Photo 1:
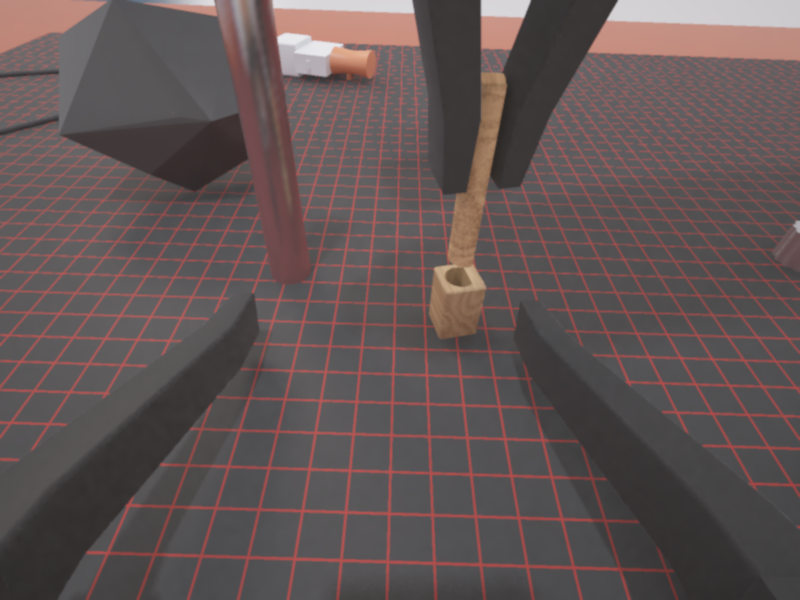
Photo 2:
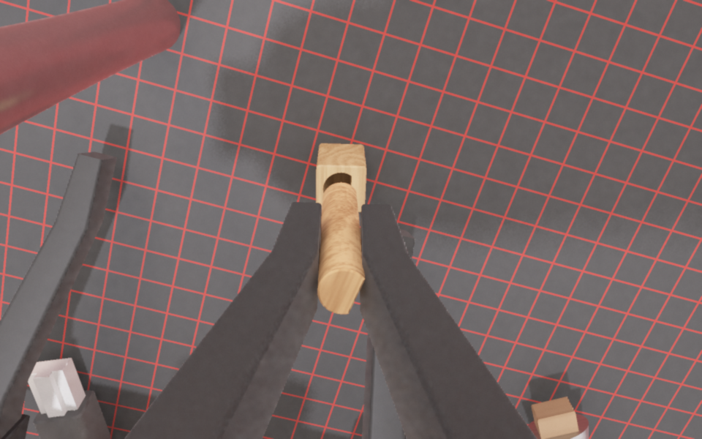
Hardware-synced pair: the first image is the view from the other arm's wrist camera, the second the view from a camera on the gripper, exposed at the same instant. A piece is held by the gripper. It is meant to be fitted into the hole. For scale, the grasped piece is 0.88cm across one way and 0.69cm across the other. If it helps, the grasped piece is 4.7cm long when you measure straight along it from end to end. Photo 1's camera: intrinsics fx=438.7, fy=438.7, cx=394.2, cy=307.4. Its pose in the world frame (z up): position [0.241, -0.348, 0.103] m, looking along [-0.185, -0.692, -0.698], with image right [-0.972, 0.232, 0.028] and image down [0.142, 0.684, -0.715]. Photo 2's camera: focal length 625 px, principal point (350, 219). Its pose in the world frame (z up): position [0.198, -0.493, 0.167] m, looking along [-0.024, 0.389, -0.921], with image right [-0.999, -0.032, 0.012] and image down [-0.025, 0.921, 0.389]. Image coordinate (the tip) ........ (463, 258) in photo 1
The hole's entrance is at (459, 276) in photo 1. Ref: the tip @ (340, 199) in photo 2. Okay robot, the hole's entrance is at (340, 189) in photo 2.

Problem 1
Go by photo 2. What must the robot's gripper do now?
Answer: Turn the piece 21 deg anticlockwise, as seen from its rear end. Then push it straight in.
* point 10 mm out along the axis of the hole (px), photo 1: (464, 249)
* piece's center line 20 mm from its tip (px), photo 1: (474, 194)
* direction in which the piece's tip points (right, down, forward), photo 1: [-0.03, 0.73, 0.68]
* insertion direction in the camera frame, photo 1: [-0.03, 0.72, 0.70]
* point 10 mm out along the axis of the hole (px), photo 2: (340, 204)
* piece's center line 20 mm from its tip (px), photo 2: (341, 231)
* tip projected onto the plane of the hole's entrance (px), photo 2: (340, 189)
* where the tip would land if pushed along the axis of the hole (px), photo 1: (460, 277)
